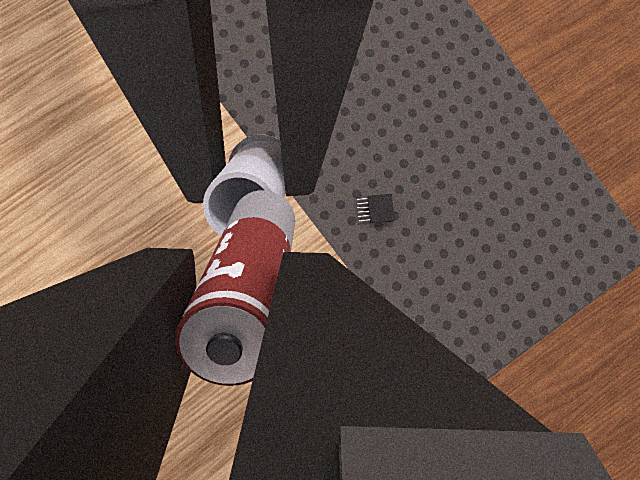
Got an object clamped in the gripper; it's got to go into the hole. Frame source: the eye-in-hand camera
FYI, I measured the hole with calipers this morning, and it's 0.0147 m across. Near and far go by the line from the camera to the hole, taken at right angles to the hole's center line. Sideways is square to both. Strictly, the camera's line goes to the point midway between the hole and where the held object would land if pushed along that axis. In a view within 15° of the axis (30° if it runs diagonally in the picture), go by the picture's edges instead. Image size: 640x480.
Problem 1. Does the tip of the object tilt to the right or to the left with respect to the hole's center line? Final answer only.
Left

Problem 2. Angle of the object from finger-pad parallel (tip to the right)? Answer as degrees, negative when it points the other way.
0

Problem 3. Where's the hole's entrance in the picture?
(240, 208)

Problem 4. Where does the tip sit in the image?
(264, 219)

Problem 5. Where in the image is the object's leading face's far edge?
(251, 244)

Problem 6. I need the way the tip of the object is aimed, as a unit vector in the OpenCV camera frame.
[0.01, -0.39, 0.92]

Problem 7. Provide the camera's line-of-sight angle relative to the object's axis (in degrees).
22°

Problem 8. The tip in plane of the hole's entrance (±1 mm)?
Yes

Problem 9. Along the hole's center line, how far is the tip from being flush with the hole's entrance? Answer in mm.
0.4 mm

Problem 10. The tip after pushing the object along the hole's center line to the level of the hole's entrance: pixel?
(264, 218)

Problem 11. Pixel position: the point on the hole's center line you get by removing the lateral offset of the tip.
(239, 209)
